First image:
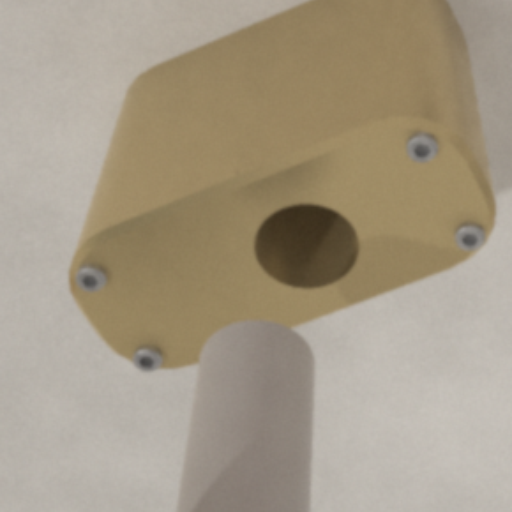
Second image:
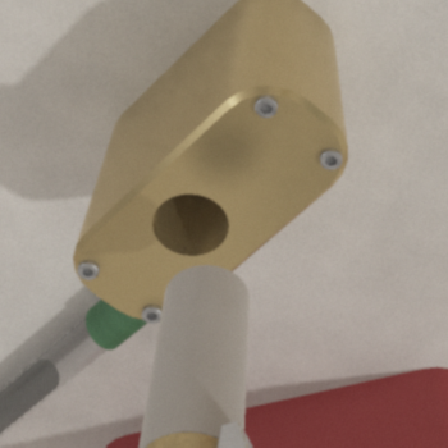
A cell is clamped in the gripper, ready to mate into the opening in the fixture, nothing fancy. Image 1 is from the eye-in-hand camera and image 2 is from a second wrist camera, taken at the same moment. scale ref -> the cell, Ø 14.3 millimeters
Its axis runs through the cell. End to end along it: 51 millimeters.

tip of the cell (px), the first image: (257, 362)
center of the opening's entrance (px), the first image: (306, 246)
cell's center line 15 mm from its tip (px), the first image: (247, 466)
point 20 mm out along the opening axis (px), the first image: (301, 355)
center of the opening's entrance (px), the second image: (190, 225)
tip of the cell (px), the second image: (207, 297)
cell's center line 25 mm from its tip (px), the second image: (193, 429)
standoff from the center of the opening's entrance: 20.8 mm
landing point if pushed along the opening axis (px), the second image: (215, 215)
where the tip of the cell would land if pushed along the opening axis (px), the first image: (268, 248)

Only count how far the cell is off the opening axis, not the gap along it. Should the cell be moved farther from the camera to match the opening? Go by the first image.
No

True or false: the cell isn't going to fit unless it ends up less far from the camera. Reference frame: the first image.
True

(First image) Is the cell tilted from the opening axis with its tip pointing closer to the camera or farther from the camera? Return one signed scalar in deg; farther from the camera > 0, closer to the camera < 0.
0
